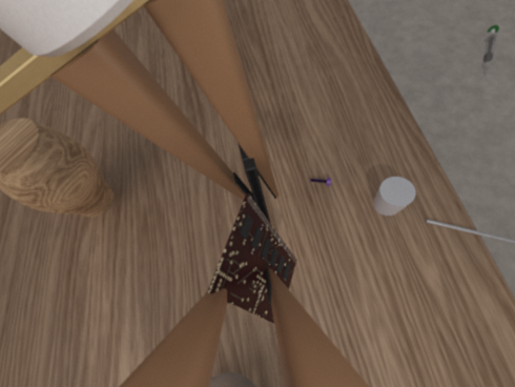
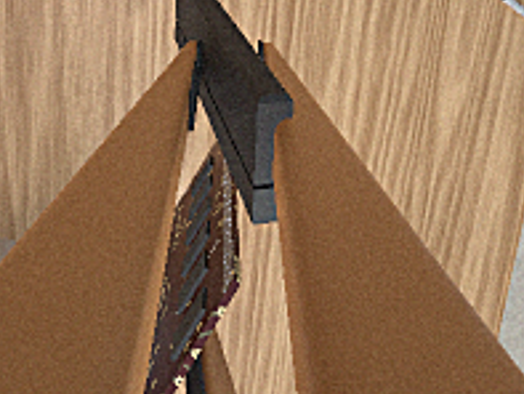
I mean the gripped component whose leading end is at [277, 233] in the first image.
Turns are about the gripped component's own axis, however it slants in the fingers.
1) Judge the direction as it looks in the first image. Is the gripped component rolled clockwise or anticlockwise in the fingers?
Anticlockwise
